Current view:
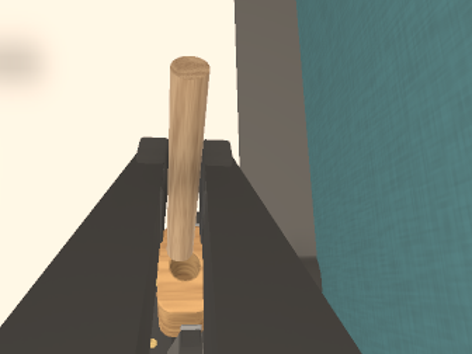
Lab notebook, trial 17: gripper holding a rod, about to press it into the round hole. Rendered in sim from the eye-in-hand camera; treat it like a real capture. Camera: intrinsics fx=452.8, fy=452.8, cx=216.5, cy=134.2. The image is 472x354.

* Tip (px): (179, 249)
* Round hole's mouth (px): (185, 264)
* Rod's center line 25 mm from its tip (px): (182, 210)
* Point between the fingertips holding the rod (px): (184, 162)
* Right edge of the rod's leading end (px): (193, 250)
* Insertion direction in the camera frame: [-0.08, 0.60, 0.79]
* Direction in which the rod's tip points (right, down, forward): [-0.09, 0.71, 0.70]
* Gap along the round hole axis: 24 mm
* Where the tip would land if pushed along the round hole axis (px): (178, 272)
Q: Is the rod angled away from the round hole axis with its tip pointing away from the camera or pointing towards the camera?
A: Towards
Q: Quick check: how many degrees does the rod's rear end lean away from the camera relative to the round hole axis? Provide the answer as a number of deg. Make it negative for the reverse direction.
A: 8
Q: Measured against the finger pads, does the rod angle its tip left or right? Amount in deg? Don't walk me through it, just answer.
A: 1° left
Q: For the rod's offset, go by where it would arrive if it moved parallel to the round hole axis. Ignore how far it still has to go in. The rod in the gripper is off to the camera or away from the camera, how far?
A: To the camera, 3 mm.
